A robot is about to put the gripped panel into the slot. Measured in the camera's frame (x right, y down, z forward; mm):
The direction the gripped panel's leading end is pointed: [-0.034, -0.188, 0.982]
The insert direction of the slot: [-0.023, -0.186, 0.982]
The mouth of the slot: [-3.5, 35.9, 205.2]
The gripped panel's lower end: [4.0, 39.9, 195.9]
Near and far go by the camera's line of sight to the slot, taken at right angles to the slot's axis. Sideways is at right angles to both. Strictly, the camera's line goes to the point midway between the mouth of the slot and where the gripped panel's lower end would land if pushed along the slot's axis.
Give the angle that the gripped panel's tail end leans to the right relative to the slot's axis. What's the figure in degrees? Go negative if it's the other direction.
1
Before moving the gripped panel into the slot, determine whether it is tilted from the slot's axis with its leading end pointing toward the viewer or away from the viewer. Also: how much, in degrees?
0 degrees
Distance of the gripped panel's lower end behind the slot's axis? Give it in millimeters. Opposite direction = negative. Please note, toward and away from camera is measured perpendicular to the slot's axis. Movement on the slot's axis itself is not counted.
2.7
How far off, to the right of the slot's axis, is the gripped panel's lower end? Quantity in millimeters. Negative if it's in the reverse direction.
7.2
